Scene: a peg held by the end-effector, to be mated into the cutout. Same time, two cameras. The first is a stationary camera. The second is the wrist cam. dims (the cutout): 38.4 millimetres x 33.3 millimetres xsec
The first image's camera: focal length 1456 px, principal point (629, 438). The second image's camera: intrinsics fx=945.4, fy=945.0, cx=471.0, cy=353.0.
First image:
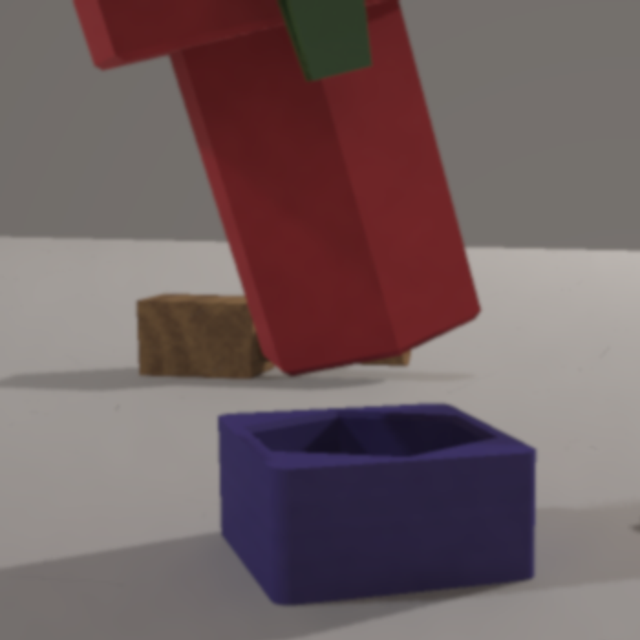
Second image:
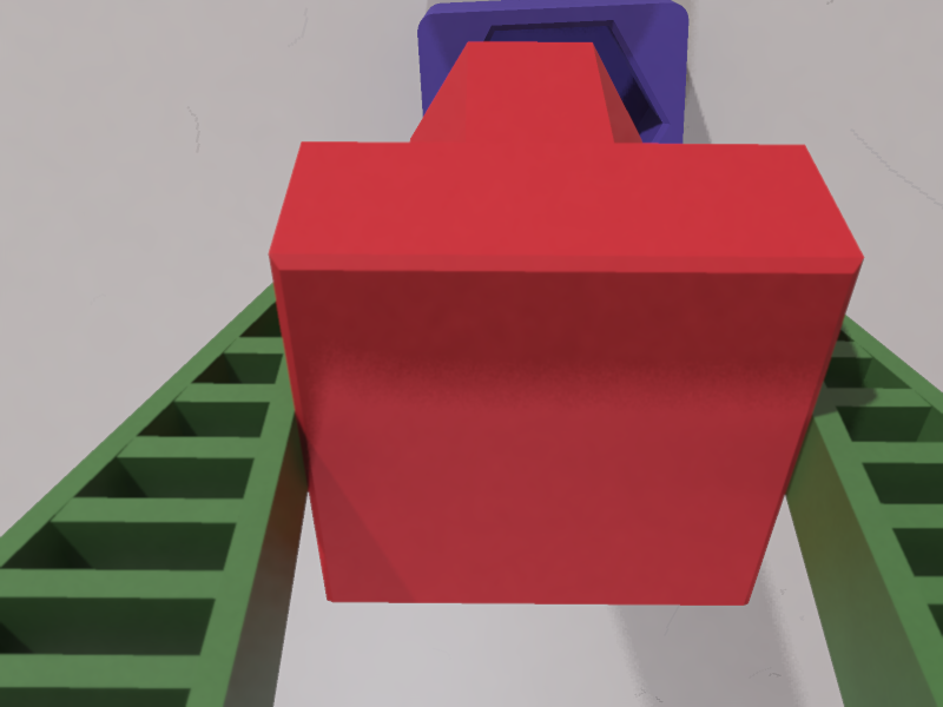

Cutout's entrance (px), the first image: (370, 431)
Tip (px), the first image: (372, 339)
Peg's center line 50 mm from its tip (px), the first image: (279, 20)
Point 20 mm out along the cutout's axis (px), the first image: (369, 304)
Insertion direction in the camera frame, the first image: [-0.03, 0.98, 0.19]
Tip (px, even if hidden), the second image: (525, 135)
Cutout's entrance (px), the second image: (553, 128)
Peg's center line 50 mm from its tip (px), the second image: (540, 334)
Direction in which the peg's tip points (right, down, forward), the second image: [0.01, -0.66, 0.75]
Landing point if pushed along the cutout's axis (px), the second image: (523, 118)
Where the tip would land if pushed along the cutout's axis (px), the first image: (373, 425)
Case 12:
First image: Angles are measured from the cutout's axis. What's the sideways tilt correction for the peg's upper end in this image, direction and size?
Right, 15°
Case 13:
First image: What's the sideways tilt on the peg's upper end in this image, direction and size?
Left, 15°
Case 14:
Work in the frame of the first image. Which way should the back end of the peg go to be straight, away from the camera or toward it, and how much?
Away from the camera, 4 degrees.
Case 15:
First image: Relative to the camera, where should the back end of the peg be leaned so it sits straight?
Away from the camera
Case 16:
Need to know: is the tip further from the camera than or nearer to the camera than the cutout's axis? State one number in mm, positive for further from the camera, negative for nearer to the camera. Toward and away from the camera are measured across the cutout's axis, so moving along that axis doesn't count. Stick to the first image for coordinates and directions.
5.5
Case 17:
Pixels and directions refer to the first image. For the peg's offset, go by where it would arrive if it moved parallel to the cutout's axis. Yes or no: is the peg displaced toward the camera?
No
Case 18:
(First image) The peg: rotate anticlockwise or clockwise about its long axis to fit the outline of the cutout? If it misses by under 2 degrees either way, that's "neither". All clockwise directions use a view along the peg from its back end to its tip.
Anticlockwise
